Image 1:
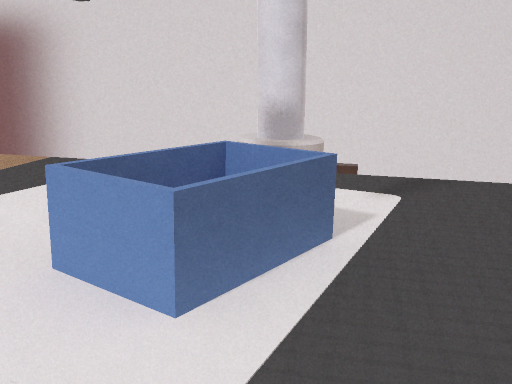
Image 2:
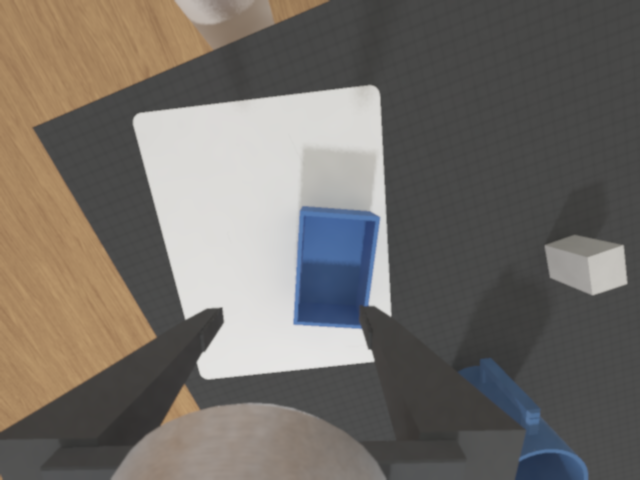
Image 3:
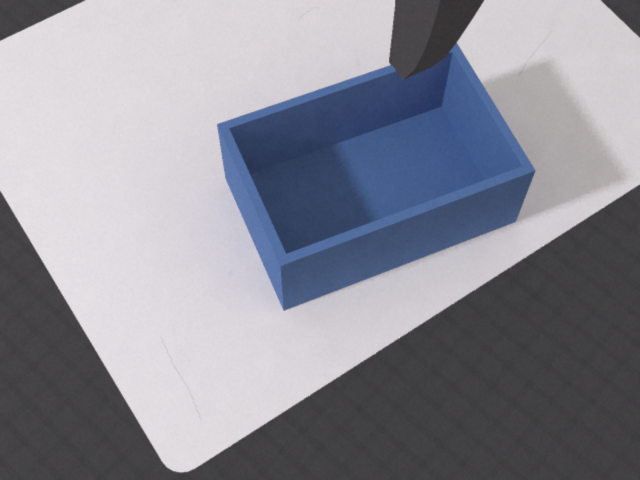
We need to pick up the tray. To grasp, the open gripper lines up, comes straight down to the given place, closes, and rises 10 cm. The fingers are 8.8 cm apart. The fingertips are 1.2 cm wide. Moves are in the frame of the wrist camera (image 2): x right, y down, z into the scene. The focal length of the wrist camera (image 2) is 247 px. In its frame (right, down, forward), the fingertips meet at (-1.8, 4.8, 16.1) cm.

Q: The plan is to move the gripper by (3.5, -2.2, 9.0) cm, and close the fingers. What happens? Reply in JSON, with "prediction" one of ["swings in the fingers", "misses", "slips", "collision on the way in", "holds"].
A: {"prediction": "holds"}

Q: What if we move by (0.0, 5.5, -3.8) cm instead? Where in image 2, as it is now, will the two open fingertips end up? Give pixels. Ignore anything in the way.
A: (194, 447) and (371, 444)

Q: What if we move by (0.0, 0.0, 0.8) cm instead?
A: (228, 311) and (357, 309)

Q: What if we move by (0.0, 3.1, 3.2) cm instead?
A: (239, 342) and (352, 340)

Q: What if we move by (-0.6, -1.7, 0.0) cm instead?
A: (214, 287) and (349, 286)
